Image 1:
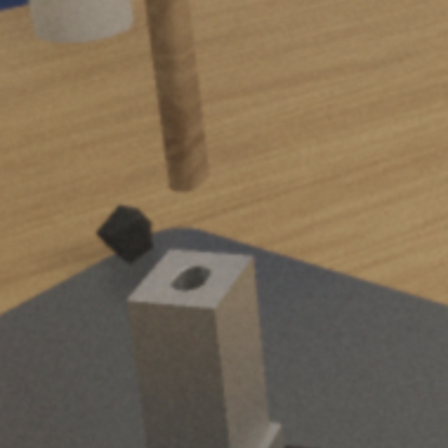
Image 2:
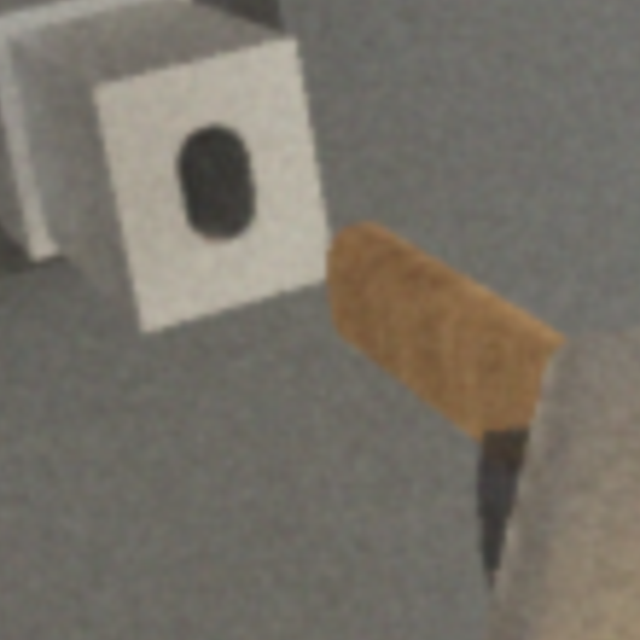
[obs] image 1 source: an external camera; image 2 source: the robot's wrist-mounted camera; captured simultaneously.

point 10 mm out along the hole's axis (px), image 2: (253, 206)
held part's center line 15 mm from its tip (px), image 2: (441, 336)

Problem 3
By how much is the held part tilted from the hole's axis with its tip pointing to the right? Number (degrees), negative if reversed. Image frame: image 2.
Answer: -0.1

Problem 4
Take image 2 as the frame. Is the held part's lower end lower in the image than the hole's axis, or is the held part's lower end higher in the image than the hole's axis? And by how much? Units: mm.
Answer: 4 mm lower

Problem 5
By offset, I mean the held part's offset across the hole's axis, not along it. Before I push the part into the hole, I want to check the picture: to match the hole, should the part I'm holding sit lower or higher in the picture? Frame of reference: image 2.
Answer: higher
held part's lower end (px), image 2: (364, 284)
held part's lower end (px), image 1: (189, 180)
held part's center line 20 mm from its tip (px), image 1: (176, 79)
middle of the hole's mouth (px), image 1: (191, 277)
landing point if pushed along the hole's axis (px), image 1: (202, 290)
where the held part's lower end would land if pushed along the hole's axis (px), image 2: (271, 224)
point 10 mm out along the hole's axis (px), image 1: (185, 231)
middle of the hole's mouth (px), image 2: (217, 184)
